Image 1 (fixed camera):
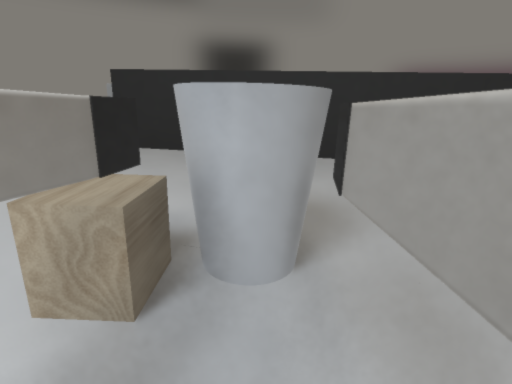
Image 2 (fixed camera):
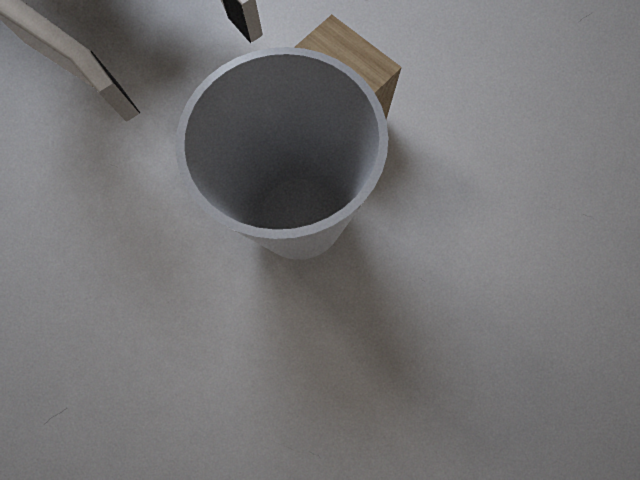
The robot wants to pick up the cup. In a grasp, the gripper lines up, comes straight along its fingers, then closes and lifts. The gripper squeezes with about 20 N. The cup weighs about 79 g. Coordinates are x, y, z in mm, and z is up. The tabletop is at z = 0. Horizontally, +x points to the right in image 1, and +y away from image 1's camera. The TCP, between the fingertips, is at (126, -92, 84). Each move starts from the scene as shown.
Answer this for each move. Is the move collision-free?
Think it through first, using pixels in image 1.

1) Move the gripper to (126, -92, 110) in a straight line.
Path of the gripper's tip: (231, 136) to (232, 50)
Height above the table: 84 mm to 110 mm
Nothing is in the way.
Answer: Yes.

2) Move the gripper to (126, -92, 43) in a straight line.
Path of the gripper's tip: (231, 136) to (231, 248)
Height above the table: 84 mm to 43 mm
Nothing is in the way.
Answer: Yes.

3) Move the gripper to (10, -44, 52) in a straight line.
Path of the gripper's tip: (231, 136) to (11, 183)
Height above the table: 84 mm to 52 mm
After 84 mm, a finger hits the wooden block at (122, 211).
Answer: No.

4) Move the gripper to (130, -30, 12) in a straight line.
Path of the gripper's tip: (231, 136) to (246, 247)
Height above the table: 84 mm to 12 mm
After 30 mm, a finger hits the wooden block at (123, 213).
Answer: No.

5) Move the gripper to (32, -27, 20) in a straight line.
Path of the gripper's tip: (231, 136) to (83, 229)
Height above the table: 84 mm to 20 mm
After 39 mm, a finger hits the wooden block at (53, 205).
Answer: No.
